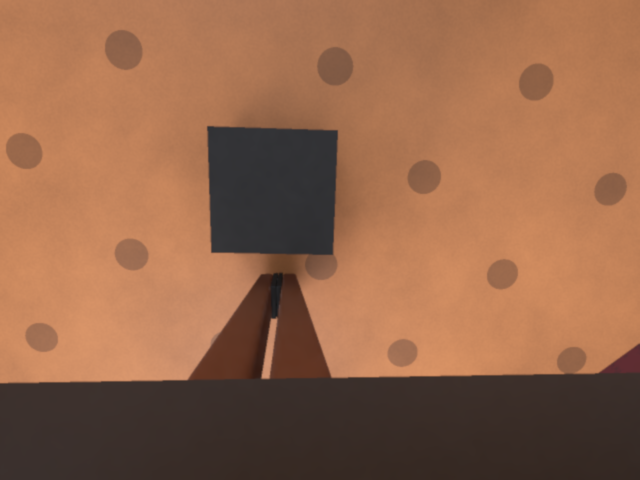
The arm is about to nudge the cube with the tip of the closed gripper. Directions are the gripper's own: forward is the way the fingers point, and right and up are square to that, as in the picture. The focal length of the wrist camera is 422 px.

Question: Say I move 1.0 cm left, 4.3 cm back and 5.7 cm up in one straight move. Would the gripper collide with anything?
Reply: Yes
